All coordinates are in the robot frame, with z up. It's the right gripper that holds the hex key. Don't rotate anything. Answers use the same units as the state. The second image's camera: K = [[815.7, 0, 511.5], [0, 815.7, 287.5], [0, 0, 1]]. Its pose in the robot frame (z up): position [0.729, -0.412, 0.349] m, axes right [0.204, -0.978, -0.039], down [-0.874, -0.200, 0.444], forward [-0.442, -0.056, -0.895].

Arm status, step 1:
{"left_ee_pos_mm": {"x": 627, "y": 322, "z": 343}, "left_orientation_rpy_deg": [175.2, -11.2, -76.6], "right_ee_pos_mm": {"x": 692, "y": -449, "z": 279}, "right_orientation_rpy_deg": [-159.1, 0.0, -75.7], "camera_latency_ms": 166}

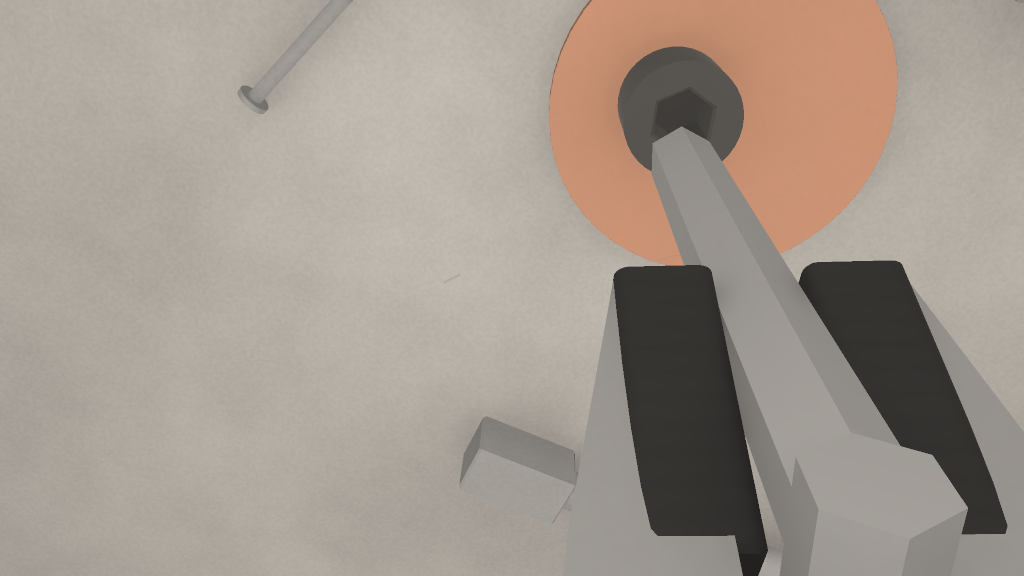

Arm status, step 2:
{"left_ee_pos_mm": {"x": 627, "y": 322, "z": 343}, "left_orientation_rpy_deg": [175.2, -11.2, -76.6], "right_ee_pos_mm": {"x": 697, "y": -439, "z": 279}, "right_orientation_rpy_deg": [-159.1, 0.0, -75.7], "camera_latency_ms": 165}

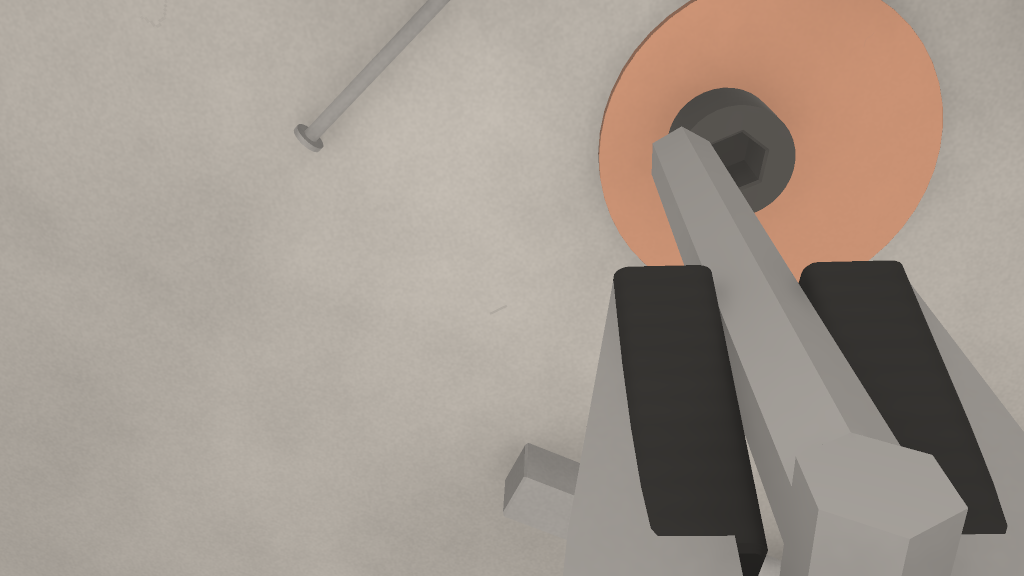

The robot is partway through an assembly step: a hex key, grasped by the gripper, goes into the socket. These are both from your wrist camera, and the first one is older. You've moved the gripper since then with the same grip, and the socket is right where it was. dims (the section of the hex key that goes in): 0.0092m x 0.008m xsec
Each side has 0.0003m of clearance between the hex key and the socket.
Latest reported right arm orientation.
[-159.1, 0.0, -75.7]
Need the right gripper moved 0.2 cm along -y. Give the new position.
{"x": 697, "y": -441, "z": 279}
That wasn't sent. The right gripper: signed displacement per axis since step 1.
{"x": 5, "y": 10, "z": 0}
